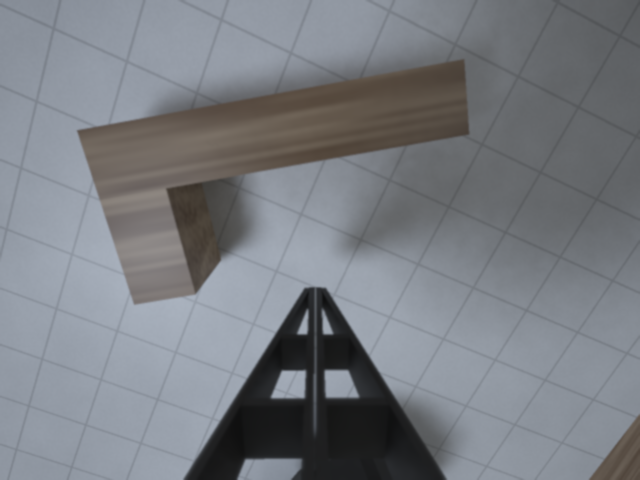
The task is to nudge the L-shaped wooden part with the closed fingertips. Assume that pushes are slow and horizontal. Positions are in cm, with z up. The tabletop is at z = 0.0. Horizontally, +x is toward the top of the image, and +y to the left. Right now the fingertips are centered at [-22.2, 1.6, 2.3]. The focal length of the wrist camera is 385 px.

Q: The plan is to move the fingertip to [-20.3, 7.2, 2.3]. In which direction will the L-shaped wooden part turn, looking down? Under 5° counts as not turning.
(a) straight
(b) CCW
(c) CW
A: c

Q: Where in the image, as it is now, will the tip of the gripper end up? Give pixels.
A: [104, 228]
